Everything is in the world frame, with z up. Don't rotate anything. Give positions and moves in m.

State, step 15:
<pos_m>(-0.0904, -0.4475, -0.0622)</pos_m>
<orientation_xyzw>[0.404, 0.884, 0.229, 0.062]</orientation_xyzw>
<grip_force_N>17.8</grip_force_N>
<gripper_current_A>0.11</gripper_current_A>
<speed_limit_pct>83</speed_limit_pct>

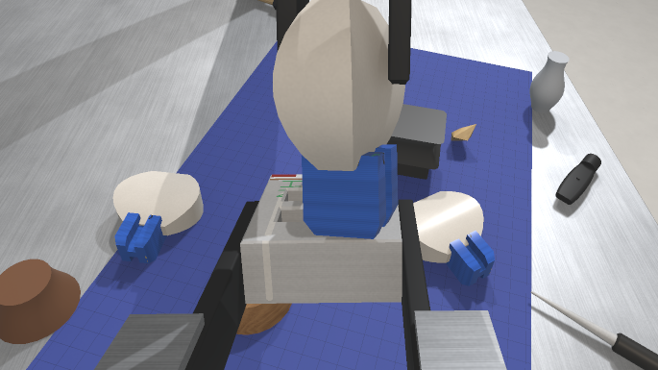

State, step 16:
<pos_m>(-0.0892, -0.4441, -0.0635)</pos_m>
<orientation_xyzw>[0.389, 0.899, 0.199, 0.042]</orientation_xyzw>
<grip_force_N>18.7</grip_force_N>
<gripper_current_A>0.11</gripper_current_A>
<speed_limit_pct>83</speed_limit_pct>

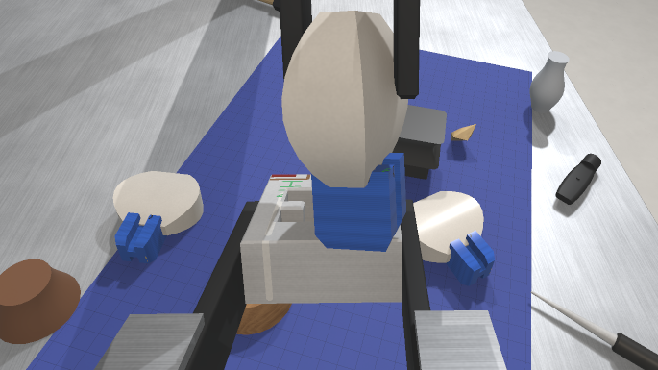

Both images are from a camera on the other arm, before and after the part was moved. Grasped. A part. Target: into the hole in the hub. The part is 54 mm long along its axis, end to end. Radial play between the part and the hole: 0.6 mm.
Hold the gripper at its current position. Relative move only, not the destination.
(0.0000, 0.0000, 0.0000)
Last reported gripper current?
0.11 A
